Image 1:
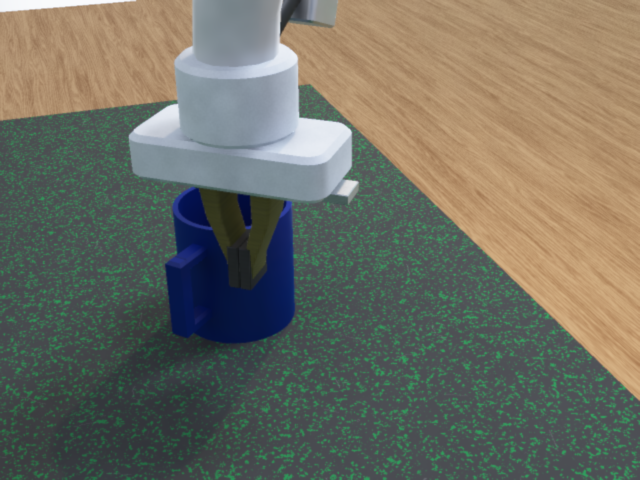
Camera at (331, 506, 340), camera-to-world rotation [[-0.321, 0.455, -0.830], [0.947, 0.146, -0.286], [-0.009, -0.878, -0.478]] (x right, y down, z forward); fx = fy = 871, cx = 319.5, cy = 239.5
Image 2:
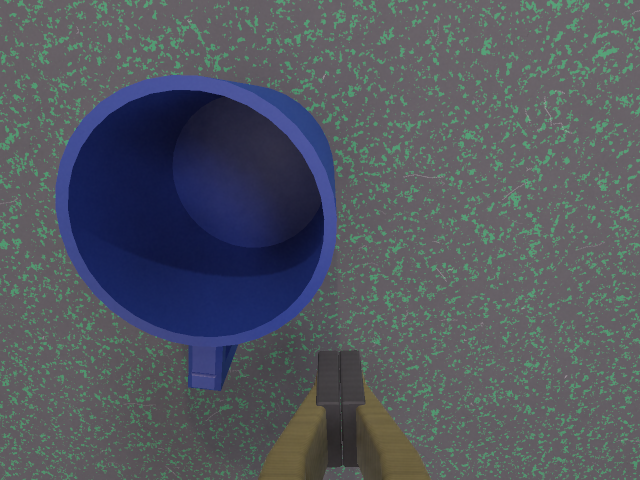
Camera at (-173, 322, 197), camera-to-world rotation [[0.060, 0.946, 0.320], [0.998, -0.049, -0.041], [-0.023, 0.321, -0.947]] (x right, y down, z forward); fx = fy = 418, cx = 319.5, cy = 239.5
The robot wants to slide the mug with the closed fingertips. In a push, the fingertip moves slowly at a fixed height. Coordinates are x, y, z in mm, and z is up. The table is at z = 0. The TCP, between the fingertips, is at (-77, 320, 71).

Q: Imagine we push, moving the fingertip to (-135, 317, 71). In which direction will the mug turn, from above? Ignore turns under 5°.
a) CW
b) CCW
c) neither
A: b

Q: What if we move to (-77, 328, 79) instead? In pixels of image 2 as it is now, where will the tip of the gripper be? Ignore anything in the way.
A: (364, 393)

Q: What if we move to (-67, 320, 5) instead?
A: (337, 314)

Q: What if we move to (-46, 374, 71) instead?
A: (484, 444)

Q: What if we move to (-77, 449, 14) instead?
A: (607, 293)
